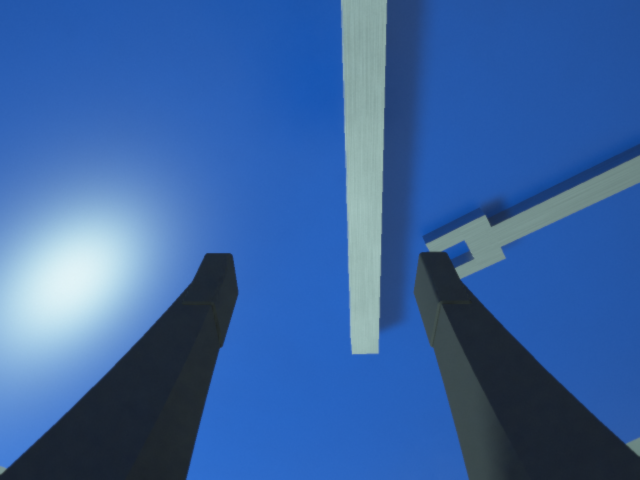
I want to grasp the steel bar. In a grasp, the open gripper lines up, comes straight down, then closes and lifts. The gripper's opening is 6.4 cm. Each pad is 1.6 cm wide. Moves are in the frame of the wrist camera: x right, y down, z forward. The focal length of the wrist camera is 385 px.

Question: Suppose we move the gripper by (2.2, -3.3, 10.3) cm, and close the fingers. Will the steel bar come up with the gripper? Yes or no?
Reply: Yes

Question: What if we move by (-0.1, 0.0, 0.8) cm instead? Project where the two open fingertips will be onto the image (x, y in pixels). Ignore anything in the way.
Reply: (236, 272) and (406, 271)

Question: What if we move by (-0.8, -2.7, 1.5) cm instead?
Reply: (225, 202) and (387, 201)

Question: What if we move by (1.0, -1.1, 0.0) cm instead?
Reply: (265, 242) and (444, 241)

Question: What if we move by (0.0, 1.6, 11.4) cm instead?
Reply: (274, 282) and (372, 282)

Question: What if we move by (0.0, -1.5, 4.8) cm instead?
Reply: (257, 234) and (390, 233)

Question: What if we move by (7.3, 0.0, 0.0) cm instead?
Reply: (440, 274) and (621, 273)

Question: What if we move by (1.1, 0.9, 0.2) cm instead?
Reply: (268, 298) and (445, 297)
